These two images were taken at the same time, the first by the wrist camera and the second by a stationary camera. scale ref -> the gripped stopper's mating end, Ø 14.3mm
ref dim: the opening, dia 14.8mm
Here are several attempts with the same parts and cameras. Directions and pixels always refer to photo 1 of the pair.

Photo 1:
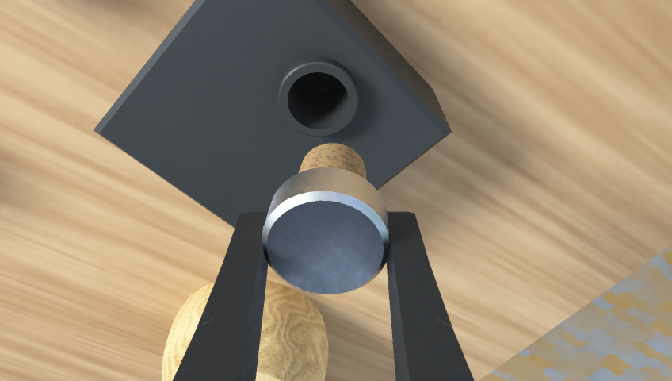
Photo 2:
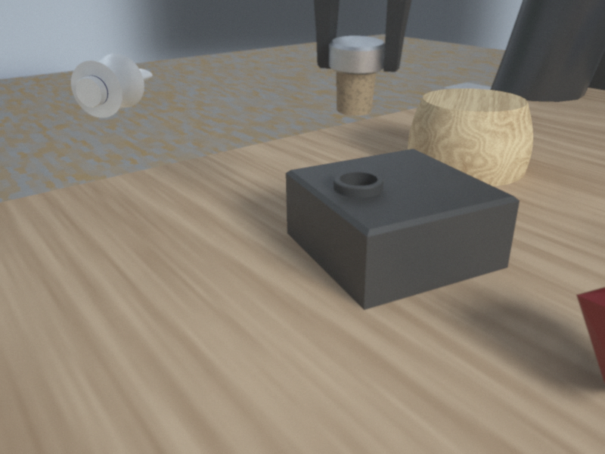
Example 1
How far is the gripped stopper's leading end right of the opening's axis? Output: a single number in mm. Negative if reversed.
3.9

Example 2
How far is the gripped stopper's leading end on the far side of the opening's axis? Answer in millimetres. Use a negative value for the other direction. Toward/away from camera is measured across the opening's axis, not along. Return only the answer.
3.7

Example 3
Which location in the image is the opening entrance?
(318,101)

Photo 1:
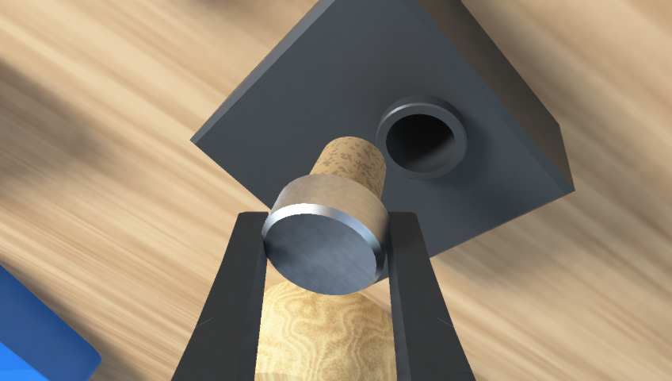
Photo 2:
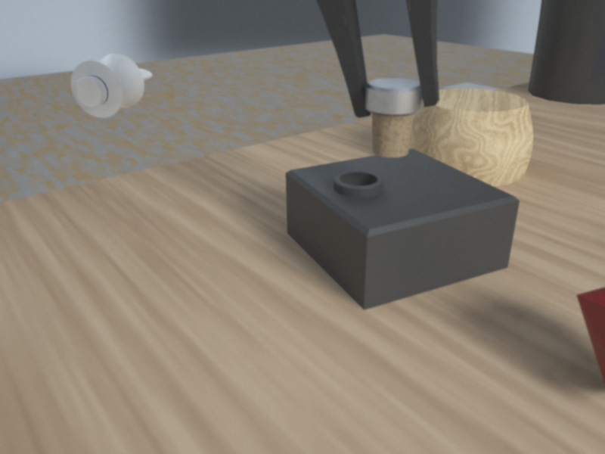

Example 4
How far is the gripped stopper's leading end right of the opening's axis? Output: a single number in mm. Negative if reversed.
-12.1

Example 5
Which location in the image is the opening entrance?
(420,144)

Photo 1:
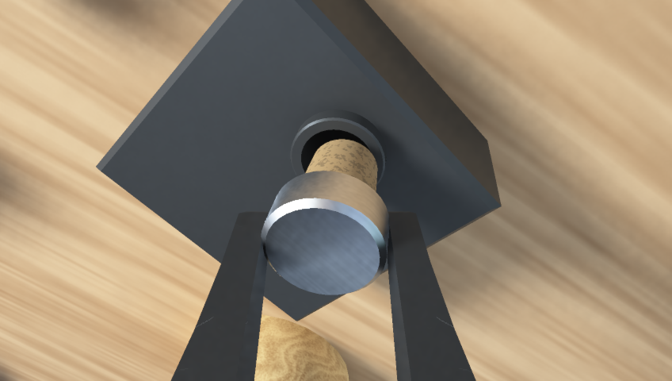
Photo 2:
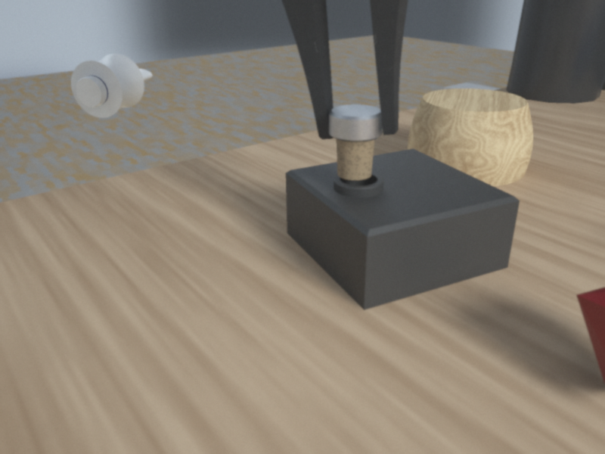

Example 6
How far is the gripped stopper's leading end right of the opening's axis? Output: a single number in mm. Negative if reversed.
1.8

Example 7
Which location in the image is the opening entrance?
(336,162)

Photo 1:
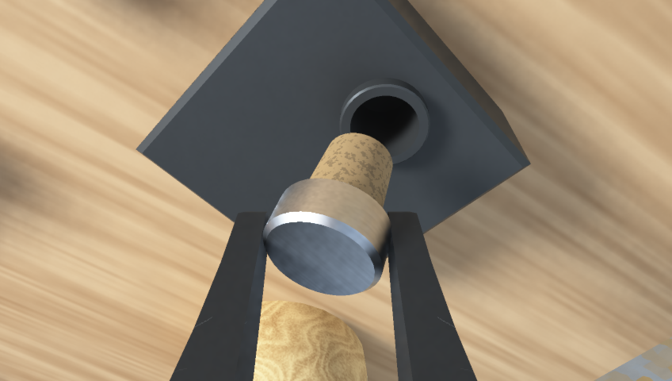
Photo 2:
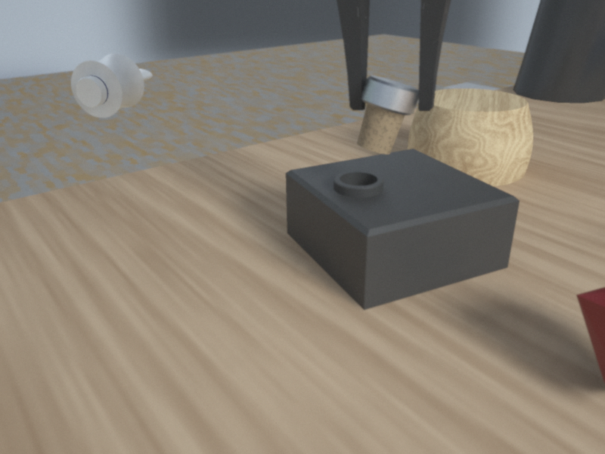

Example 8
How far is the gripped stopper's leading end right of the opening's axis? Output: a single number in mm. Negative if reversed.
-5.1

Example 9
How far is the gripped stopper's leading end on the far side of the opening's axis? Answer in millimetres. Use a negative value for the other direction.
0.5

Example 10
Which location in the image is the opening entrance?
(384,128)

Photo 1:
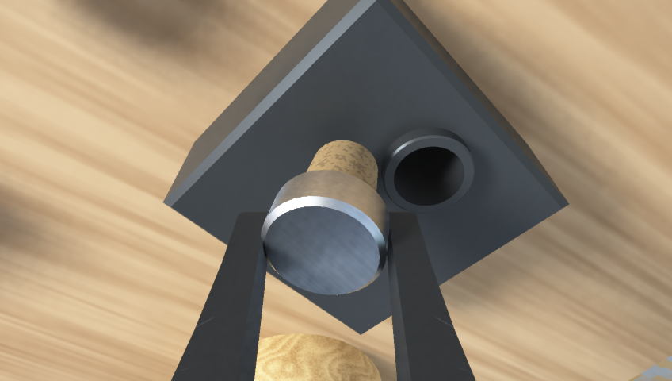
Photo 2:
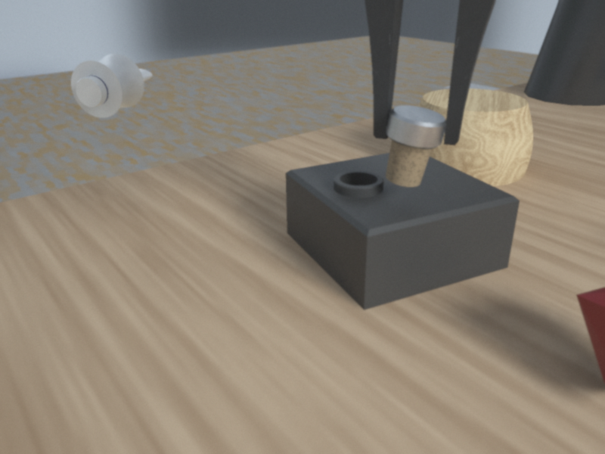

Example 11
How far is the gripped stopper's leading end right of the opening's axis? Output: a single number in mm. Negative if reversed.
-16.5

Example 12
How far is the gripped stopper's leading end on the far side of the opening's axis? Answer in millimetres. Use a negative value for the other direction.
-7.7

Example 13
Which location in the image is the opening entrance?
(428,177)

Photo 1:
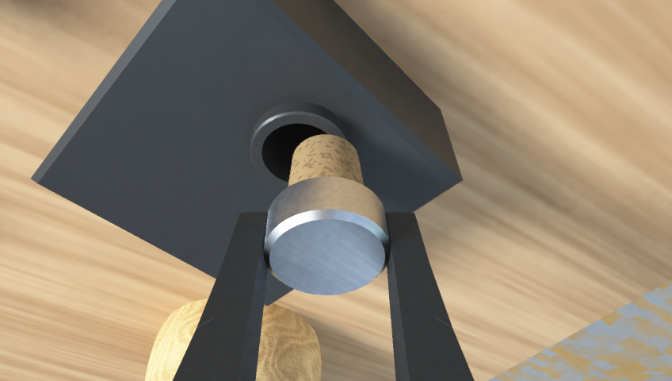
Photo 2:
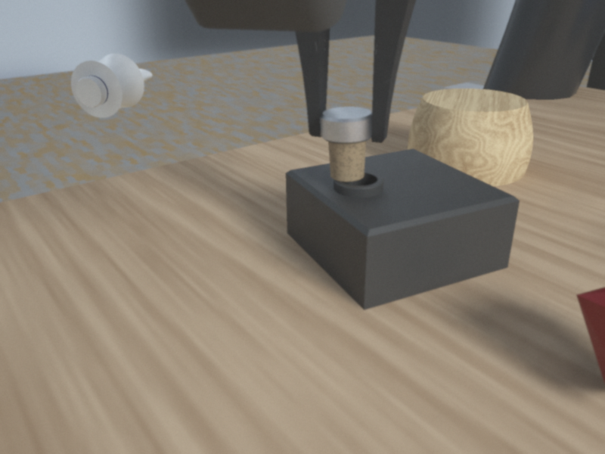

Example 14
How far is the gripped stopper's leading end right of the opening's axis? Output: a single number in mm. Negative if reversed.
5.1

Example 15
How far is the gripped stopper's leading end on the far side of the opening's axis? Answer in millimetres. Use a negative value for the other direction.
1.0

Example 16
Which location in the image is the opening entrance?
(299,155)
